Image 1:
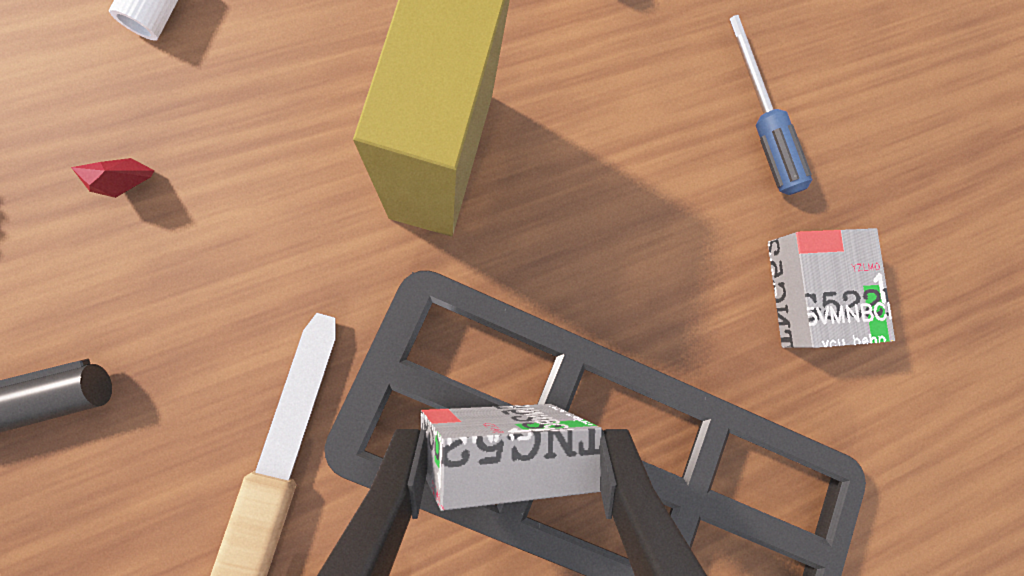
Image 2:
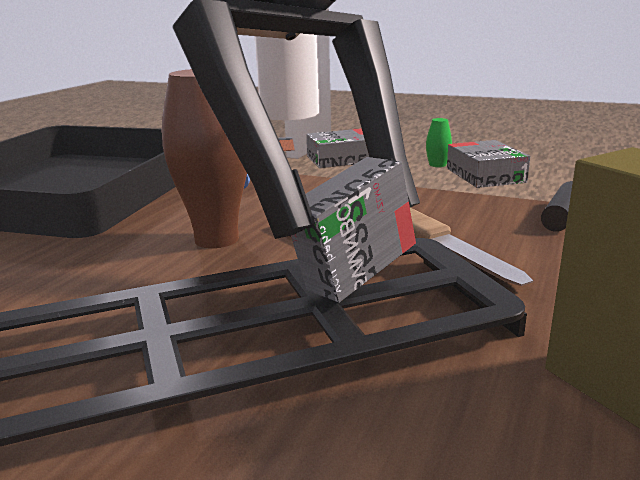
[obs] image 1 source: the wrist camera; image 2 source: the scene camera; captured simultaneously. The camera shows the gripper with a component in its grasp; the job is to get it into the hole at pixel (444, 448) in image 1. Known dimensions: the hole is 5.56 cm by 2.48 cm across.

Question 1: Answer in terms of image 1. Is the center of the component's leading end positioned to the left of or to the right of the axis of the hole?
Right

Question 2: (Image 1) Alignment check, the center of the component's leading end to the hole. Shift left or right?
Left

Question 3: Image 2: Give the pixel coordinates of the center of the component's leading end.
(362, 266)

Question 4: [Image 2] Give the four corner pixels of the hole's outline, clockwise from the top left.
(310, 266), (415, 247), (441, 267), (329, 289)

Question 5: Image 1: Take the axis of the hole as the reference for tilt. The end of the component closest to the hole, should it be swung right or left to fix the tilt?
It should be swung right.

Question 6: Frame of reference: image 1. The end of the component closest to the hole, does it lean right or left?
It leans left.

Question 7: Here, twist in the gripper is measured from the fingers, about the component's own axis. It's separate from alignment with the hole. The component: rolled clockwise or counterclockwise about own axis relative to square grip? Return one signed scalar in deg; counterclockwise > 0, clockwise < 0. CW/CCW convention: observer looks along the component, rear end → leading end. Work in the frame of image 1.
-1

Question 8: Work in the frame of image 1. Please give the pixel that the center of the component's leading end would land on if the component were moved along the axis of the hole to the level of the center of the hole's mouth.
(486, 429)

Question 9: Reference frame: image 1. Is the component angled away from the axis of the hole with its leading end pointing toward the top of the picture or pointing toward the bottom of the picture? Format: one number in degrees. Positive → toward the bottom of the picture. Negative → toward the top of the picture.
-4

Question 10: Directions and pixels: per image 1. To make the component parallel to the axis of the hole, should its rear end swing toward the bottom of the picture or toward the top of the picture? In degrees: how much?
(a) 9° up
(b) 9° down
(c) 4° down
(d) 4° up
d

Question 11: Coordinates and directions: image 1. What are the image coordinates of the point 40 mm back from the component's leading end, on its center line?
(526, 466)

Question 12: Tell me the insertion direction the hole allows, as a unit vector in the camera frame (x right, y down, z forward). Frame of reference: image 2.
[0.03, 0.92, 0.40]

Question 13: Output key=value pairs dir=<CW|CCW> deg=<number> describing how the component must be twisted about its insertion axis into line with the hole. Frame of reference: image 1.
dir=CW deg=23

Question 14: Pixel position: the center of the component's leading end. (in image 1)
(487, 433)

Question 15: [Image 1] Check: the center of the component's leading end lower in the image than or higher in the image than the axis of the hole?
Higher

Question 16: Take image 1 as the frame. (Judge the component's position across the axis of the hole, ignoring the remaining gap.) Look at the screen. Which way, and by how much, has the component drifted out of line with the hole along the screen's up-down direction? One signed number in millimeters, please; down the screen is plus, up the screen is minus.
-6.7 mm

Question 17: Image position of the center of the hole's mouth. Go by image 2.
(375, 267)

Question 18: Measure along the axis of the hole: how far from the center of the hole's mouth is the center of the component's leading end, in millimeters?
8.0 mm

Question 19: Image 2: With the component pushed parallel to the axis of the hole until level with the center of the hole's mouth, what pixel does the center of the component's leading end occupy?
(362, 283)

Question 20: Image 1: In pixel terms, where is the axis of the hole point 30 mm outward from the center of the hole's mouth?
(444, 467)
